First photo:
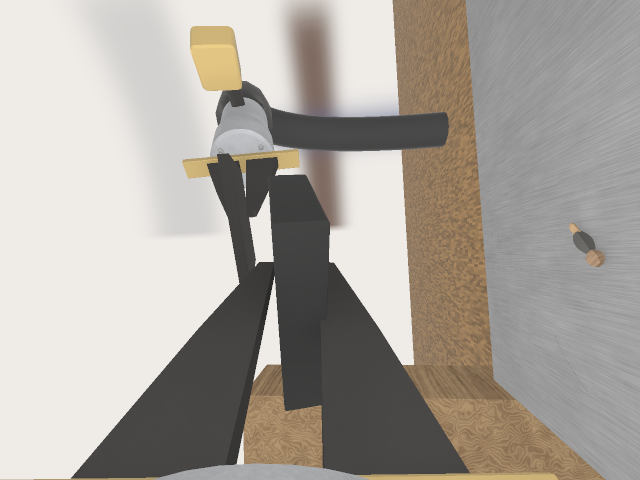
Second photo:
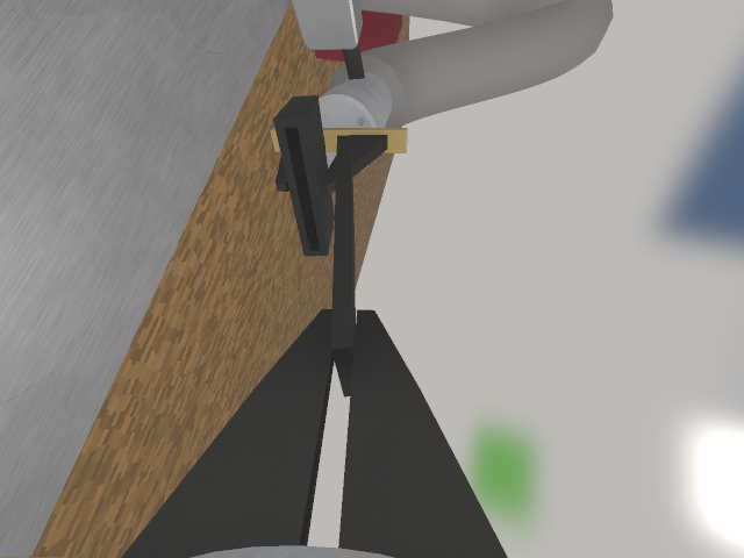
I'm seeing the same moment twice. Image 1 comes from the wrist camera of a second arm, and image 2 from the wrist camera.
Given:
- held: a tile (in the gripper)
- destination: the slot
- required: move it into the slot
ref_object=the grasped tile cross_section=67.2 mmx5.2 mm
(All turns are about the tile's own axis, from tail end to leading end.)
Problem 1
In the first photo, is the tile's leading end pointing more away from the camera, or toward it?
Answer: Toward
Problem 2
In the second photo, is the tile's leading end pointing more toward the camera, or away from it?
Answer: Away
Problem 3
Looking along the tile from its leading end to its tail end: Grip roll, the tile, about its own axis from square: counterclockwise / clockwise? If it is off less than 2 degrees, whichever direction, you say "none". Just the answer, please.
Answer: none
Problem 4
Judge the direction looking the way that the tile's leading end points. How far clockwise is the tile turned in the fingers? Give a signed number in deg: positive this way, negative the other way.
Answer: 0
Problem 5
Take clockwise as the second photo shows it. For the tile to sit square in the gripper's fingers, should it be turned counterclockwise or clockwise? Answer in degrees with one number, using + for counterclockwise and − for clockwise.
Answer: 0
